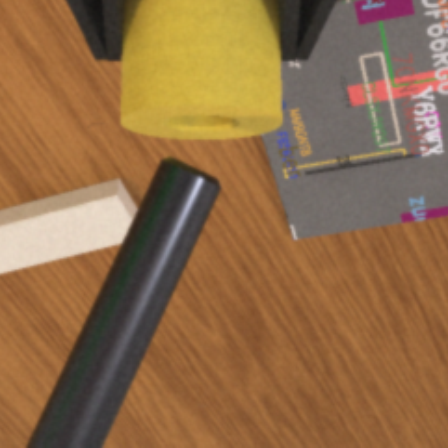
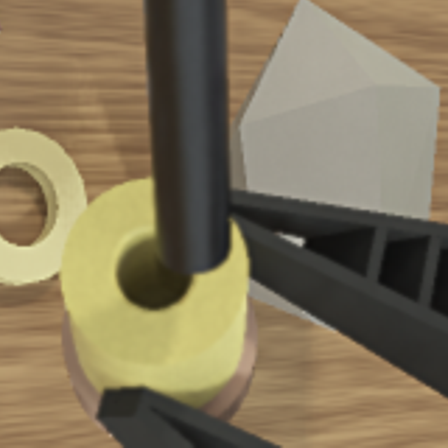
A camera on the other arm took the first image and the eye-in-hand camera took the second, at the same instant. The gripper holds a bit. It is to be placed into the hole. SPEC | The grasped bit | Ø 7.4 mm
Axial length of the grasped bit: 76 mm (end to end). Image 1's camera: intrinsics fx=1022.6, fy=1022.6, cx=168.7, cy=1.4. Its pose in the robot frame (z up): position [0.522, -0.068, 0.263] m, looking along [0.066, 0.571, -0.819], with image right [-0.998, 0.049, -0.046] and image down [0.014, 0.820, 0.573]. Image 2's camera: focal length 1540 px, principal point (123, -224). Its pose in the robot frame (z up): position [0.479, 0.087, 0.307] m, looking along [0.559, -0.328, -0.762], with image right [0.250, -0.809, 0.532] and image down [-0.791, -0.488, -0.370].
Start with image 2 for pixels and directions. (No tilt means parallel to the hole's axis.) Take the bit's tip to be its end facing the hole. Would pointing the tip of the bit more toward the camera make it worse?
Yes
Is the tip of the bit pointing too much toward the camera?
Yes
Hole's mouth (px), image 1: (201, 123)
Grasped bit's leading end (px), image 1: (194, 167)
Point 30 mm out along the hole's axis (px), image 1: (201, 402)
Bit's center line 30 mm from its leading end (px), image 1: (72, 428)
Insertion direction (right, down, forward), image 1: [0.01, -0.94, 0.33]
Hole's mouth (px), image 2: (154, 268)
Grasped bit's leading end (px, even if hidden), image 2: (193, 251)
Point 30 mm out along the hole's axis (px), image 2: (144, 151)
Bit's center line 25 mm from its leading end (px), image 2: (186, 41)
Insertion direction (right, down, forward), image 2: [0.04, 0.59, 0.81]
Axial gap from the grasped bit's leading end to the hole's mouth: 0.0058 m
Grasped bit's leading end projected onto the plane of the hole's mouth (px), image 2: (194, 271)
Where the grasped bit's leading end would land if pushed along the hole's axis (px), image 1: (194, 115)
